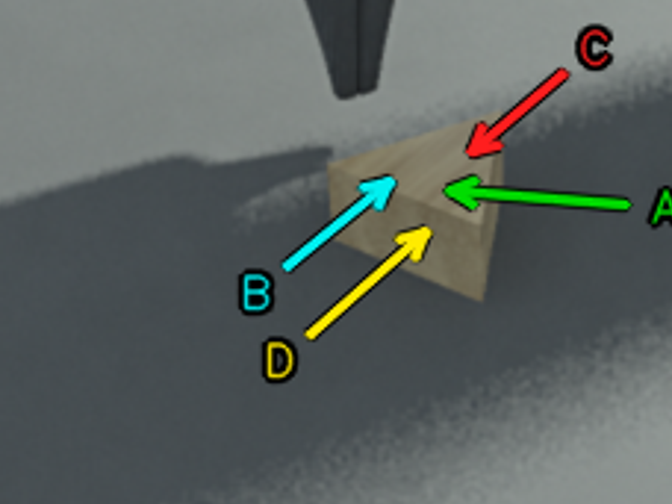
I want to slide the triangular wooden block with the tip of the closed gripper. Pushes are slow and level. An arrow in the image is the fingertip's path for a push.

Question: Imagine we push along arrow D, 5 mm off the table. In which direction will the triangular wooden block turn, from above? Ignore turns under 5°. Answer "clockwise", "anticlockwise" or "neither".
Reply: neither
